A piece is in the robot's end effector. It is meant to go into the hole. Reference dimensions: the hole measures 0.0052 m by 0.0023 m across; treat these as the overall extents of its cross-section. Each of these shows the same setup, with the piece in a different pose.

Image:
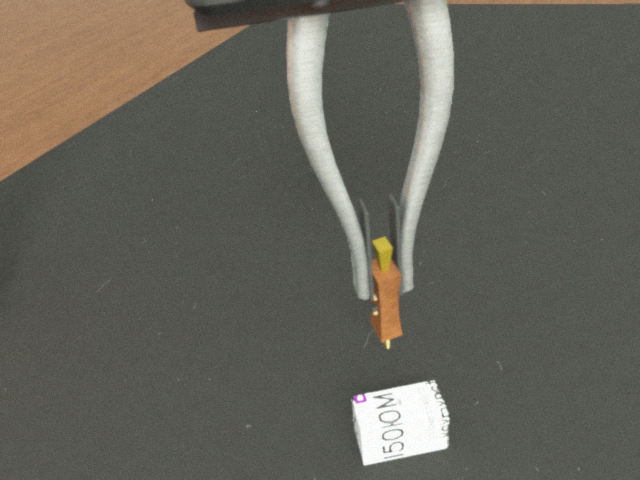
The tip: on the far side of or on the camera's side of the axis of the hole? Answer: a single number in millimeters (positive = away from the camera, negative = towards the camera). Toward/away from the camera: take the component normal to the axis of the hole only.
5
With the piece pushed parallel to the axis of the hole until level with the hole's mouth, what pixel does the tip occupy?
[389, 392]
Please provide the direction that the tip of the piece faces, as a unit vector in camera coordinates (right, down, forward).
[0.10, 0.72, 0.69]

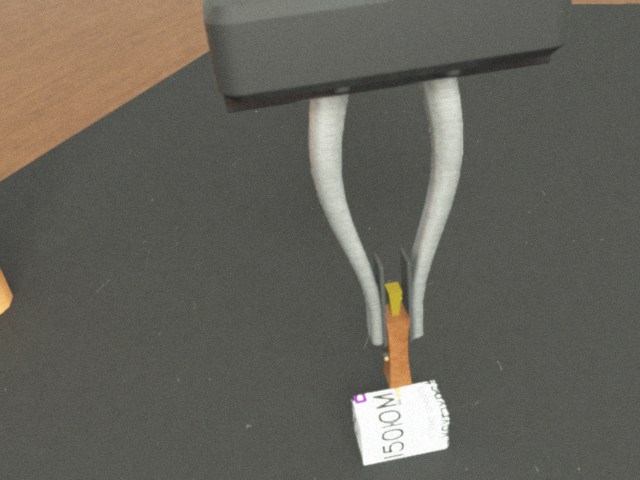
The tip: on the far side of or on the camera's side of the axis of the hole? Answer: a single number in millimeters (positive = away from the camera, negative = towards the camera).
0
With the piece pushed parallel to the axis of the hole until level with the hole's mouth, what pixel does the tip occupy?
[398, 401]
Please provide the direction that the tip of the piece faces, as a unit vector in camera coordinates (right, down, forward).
[0.10, 0.84, 0.54]

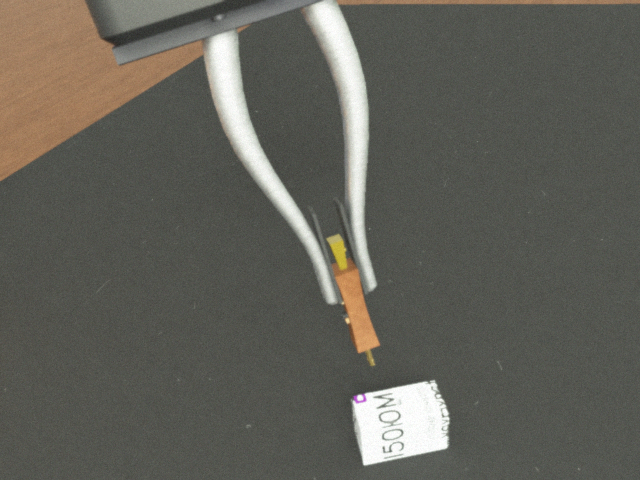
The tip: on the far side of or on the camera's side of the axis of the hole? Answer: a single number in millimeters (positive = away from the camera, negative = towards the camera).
-1
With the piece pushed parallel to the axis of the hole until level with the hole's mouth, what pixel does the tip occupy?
[374, 404]
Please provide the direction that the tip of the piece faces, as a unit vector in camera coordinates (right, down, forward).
[0.27, 0.88, 0.40]

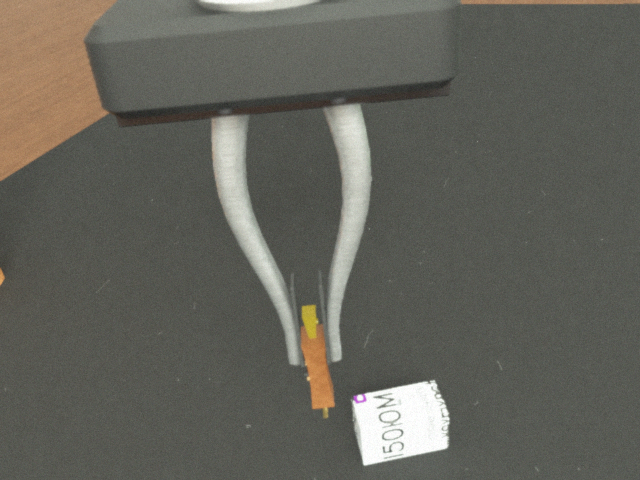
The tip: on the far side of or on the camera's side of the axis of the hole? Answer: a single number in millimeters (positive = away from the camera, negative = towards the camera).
-5
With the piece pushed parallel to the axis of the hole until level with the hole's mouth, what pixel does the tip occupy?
[325, 415]
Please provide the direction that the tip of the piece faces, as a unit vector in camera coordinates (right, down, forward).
[0.11, 0.82, 0.56]

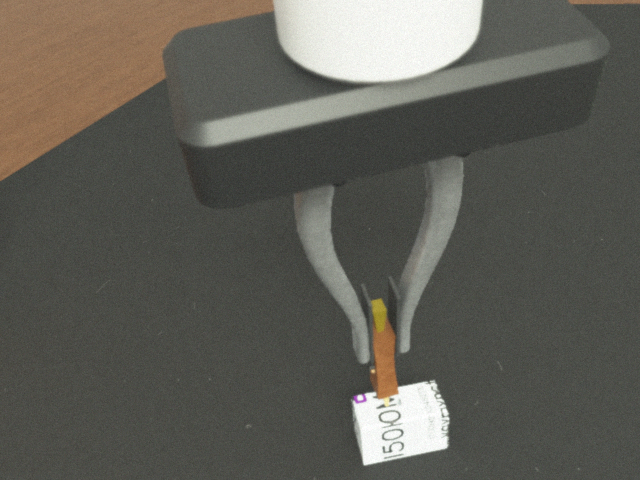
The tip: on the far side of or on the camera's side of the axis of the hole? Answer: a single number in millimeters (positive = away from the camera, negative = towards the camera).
-3
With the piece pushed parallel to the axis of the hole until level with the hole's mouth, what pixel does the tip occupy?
[386, 406]
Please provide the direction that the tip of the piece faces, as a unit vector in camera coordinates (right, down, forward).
[0.12, 0.77, 0.63]

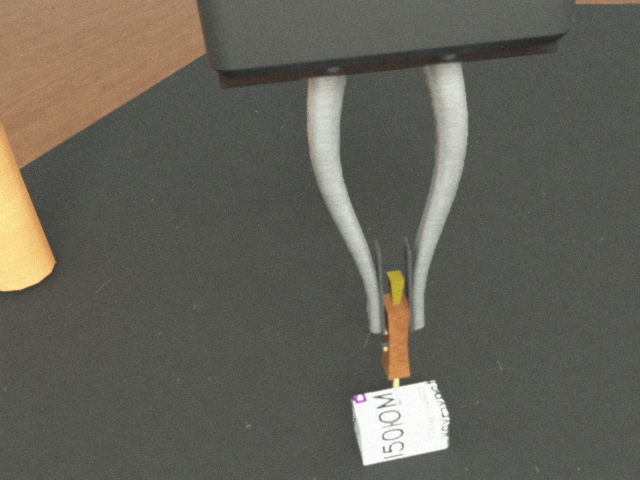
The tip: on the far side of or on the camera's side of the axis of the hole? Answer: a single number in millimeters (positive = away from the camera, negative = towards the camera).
0
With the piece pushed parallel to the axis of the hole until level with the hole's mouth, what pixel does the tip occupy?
[396, 401]
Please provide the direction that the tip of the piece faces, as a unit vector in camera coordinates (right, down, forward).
[0.06, 0.84, 0.54]

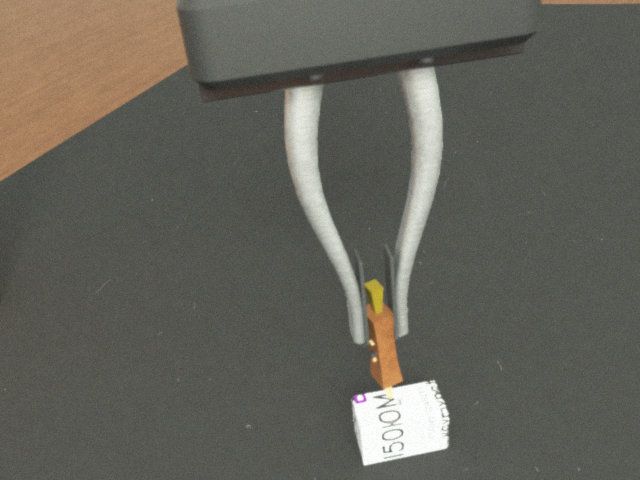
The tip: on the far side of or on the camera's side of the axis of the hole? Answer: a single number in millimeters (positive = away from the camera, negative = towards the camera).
-2
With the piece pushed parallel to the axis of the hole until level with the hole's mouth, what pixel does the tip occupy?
[389, 405]
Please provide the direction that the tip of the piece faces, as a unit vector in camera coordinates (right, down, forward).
[0.16, 0.84, 0.52]

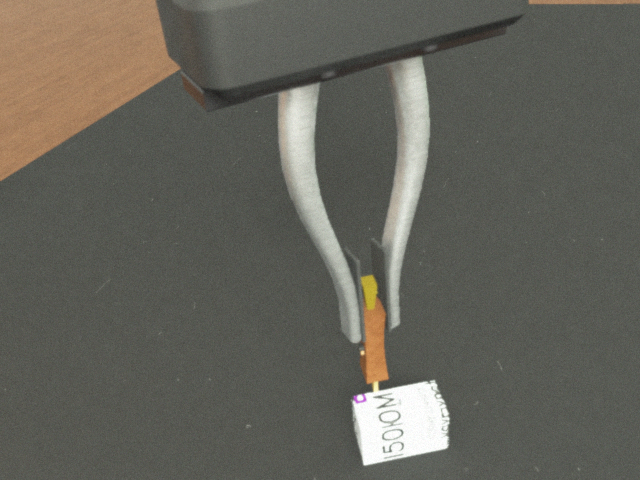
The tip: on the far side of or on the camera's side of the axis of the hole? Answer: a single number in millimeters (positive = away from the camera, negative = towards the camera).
-2
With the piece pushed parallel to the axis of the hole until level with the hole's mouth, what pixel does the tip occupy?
[376, 406]
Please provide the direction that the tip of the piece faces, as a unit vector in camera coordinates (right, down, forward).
[0.09, 0.82, 0.57]
